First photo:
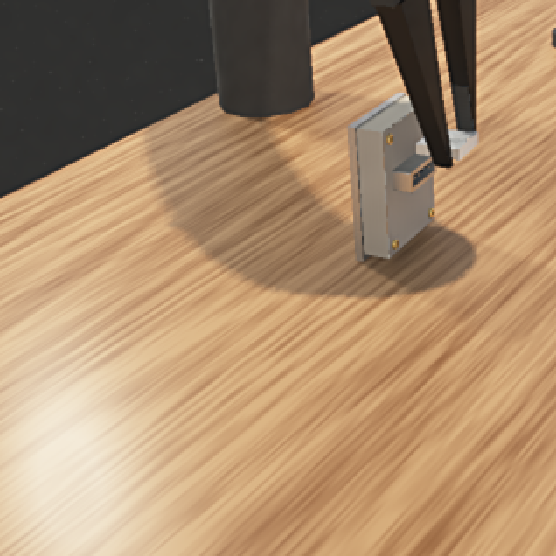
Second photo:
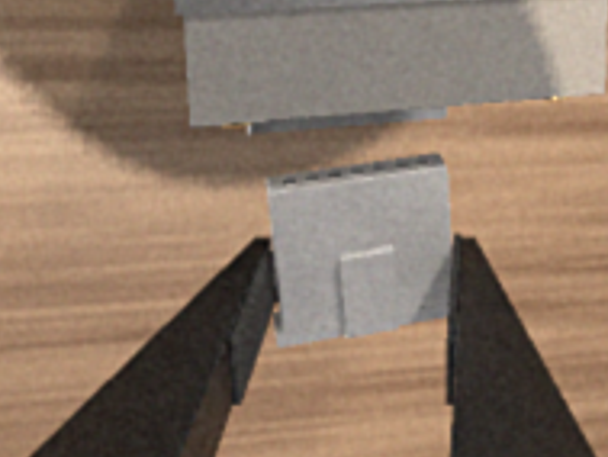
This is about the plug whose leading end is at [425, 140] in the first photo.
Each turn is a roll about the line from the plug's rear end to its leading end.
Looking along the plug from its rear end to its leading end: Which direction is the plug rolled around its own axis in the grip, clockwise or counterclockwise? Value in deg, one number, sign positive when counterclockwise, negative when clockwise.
-14
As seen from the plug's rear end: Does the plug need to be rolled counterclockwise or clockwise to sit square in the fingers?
Counterclockwise
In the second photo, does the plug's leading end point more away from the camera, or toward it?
Toward
